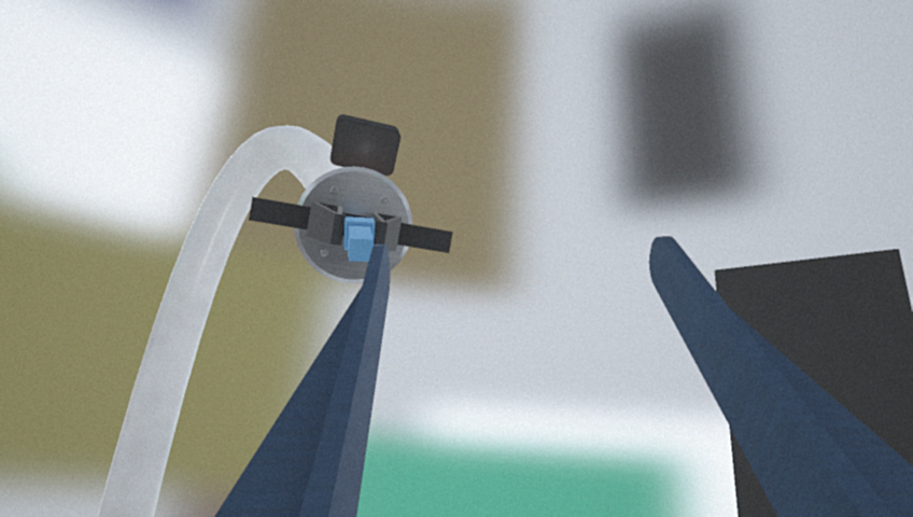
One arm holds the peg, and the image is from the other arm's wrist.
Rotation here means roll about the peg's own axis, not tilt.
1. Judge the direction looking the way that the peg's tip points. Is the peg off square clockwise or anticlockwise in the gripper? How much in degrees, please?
clockwise, 7°

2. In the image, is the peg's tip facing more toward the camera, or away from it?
toward

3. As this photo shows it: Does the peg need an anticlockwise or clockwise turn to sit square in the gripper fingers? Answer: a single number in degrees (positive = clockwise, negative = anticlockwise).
7

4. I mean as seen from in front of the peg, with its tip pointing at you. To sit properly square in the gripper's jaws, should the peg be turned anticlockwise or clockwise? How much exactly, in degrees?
clockwise, 7°
